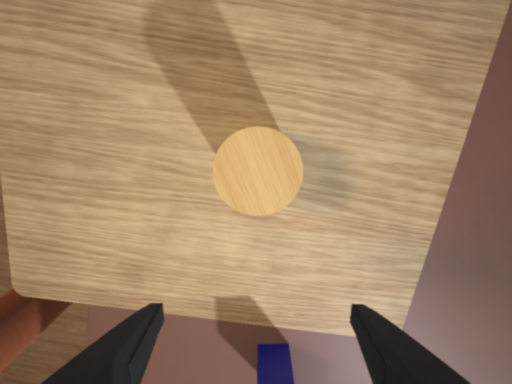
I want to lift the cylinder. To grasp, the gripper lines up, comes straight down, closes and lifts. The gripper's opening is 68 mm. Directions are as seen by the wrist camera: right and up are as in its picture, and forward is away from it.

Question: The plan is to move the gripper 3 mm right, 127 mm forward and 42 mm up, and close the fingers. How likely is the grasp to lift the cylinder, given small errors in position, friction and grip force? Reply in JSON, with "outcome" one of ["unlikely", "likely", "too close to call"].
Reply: {"outcome": "too close to call"}
